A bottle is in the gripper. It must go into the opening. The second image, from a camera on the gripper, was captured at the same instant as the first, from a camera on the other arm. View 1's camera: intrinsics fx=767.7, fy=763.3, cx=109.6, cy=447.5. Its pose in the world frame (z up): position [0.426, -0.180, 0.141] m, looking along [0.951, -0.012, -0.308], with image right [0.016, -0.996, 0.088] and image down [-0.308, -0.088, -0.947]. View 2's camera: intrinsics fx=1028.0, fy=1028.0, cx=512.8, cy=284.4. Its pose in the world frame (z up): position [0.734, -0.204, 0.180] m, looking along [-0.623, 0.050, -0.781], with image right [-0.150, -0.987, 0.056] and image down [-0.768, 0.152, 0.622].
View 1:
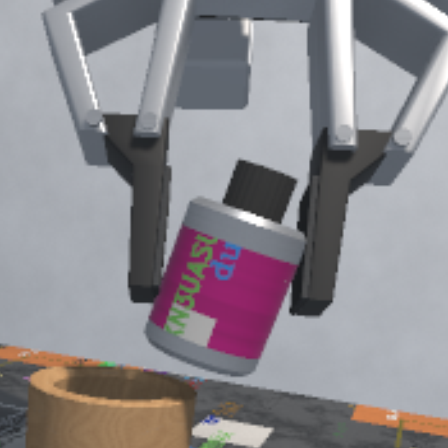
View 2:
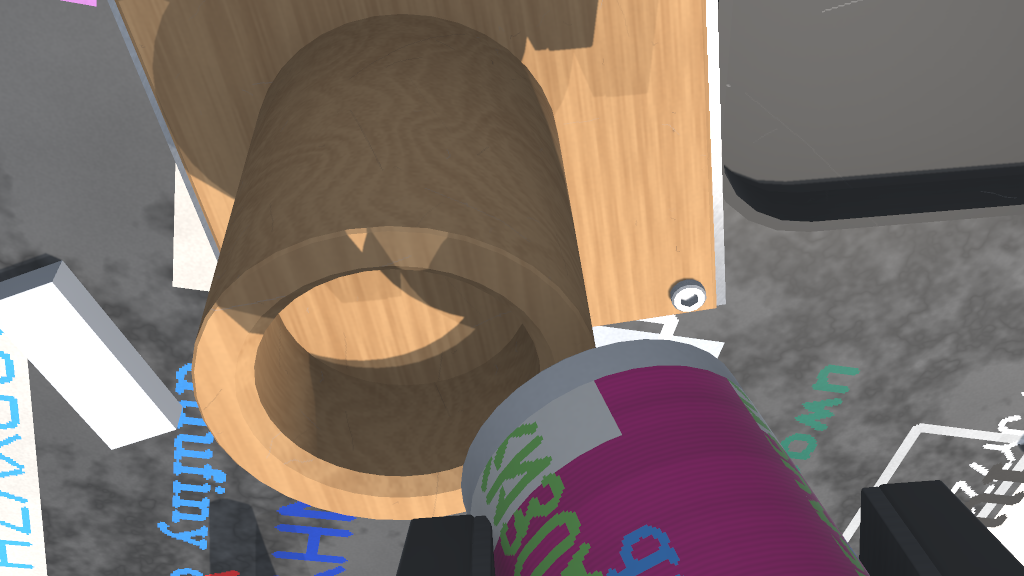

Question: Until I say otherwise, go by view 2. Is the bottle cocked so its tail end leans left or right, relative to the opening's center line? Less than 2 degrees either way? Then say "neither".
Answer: Right
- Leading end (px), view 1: (197, 356)
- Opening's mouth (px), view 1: (113, 383)
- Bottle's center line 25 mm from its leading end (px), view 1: (228, 273)
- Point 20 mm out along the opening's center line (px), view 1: (119, 316)
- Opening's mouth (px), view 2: (398, 392)
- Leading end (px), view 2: (599, 442)
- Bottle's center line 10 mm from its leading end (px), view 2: (631, 508)
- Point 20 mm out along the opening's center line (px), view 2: (392, 523)
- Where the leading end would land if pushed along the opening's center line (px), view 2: (588, 378)
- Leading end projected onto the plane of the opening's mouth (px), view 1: (192, 392)
